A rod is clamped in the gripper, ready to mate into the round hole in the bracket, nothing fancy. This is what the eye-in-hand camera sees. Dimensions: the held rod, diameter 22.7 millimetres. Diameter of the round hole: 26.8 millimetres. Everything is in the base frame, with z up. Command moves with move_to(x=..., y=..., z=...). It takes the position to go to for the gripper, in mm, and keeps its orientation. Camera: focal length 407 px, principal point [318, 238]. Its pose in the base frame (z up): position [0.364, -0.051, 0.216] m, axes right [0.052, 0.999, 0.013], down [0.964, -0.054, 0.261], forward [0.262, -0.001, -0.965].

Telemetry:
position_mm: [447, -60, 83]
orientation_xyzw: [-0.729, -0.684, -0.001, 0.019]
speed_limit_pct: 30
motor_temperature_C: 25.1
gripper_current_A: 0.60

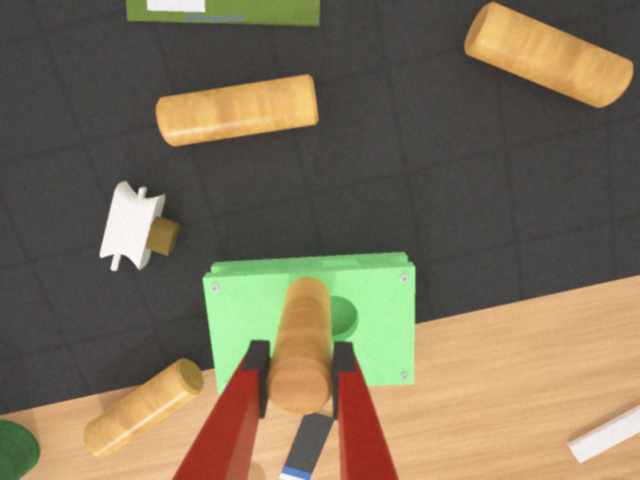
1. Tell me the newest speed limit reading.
30%
